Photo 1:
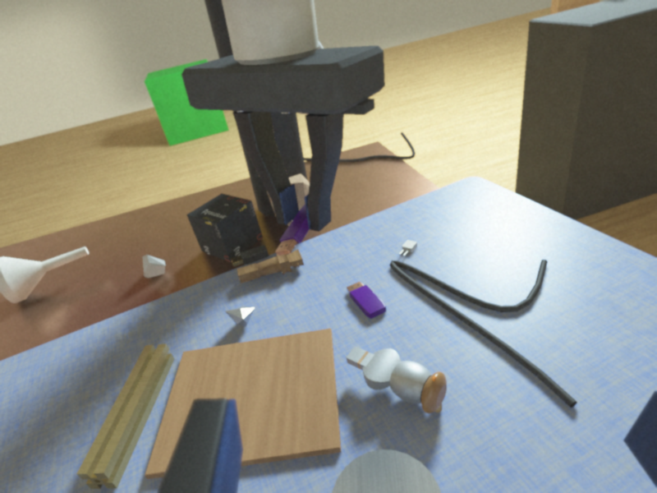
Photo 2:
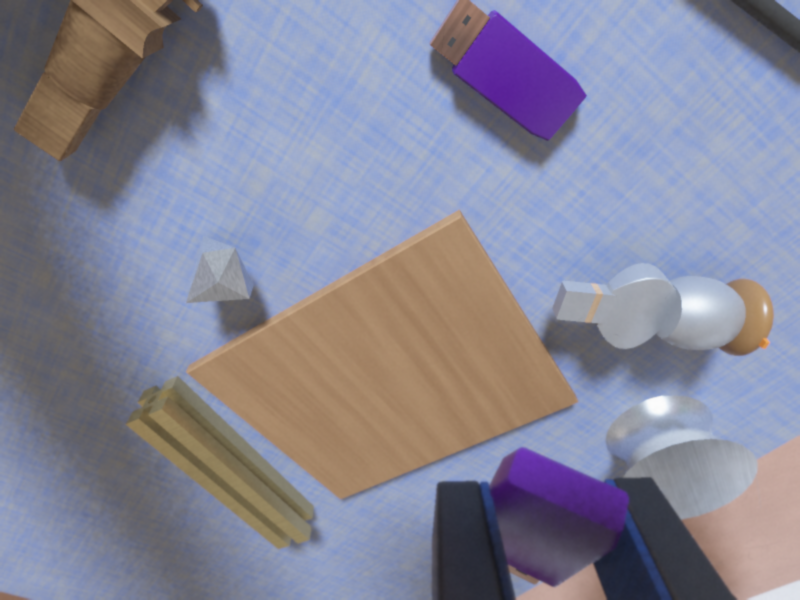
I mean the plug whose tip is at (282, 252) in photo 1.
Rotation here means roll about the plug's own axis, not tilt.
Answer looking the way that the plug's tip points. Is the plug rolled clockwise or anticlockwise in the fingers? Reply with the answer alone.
Clockwise
